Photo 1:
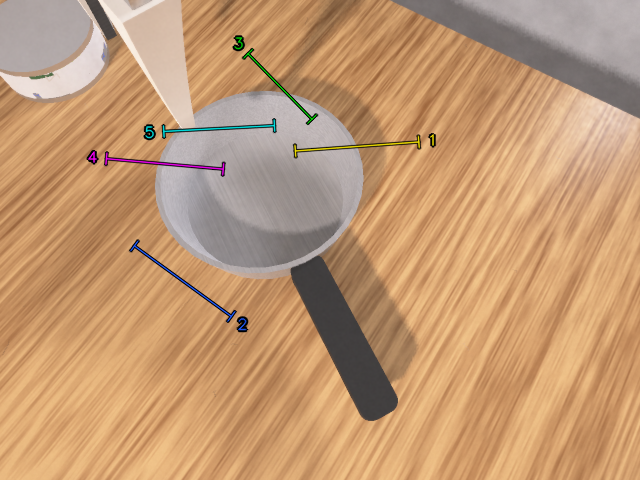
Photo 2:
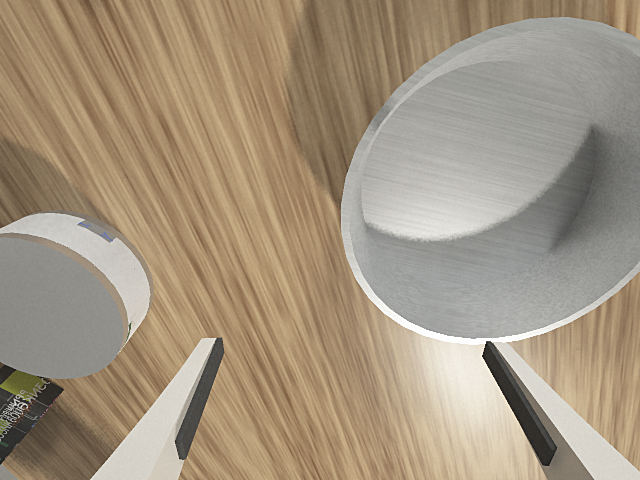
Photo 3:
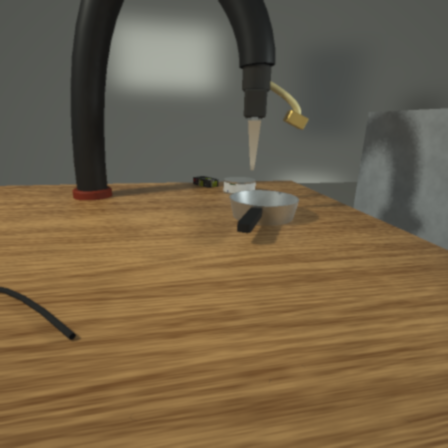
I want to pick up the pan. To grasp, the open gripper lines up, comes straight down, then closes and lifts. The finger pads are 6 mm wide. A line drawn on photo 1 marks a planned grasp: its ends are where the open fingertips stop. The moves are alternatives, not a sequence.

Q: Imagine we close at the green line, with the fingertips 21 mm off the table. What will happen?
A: A finger hits the pan on the way in.

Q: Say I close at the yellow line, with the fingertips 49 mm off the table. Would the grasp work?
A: No.
